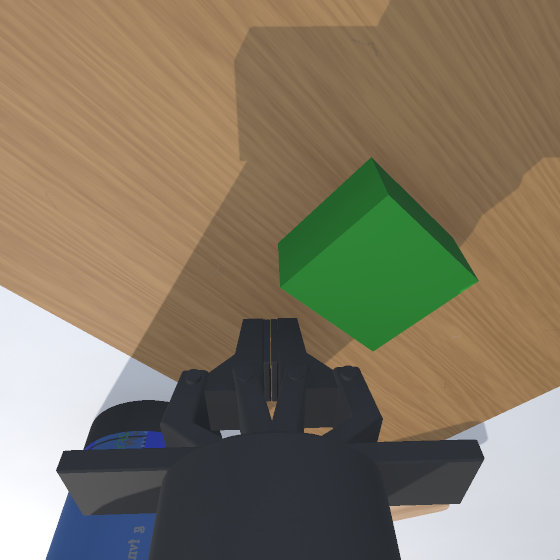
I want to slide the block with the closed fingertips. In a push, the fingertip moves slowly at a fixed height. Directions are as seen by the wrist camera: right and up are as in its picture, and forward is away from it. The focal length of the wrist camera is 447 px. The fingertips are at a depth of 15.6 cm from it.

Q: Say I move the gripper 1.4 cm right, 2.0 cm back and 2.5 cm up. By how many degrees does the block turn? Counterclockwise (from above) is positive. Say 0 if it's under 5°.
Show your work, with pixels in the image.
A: The push goes from [270, 338] to [315, 264].
In the image, it goes mostly up.
The center of mass is at [372, 260].
The push's line passes left of the center of mass.
Pushing up, left of the center of mass, turns it clockwise.
Answer: -28

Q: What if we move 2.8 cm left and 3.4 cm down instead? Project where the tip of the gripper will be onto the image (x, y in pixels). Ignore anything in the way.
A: [191, 436]

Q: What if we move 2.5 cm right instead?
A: [343, 338]

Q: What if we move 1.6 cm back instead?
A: [269, 345]

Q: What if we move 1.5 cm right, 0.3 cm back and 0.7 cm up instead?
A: [312, 318]
